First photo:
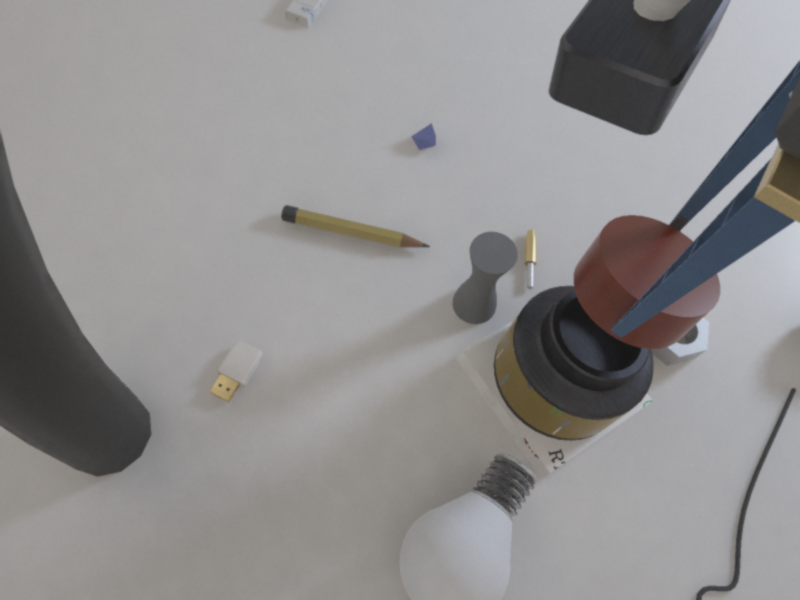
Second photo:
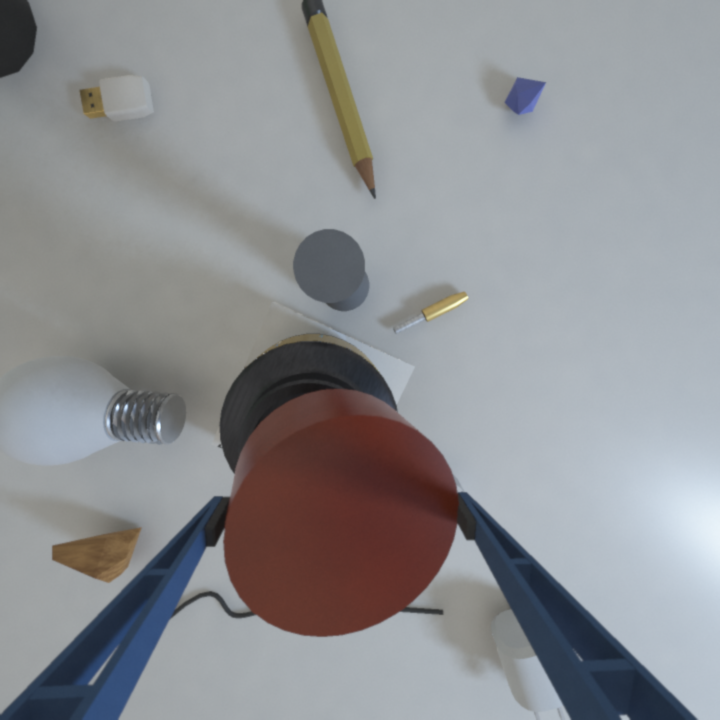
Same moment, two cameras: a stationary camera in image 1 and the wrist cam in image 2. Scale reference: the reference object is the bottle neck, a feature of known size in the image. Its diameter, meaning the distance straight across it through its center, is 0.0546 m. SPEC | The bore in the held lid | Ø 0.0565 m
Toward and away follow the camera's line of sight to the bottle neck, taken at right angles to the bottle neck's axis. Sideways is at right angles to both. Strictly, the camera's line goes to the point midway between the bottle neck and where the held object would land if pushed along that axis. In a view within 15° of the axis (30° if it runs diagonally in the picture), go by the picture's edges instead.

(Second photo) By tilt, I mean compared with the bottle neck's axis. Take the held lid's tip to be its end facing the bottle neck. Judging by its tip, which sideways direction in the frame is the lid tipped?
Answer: Left
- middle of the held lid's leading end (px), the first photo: (629, 297)
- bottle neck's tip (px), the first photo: (601, 331)
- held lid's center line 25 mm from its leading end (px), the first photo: (658, 265)
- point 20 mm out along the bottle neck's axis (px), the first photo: (619, 313)
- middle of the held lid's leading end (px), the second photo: (332, 479)
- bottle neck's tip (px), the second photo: (309, 448)
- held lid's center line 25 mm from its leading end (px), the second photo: (349, 527)
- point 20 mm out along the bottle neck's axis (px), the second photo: (306, 473)
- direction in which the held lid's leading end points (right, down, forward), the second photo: [-0.25, -0.16, 0.95]
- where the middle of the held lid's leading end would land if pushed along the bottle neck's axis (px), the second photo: (331, 448)
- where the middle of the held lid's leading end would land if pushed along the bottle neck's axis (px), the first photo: (607, 320)
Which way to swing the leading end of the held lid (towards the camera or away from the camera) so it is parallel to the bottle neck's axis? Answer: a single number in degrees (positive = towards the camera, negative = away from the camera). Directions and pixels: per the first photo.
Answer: -8.7
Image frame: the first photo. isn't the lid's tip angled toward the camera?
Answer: yes
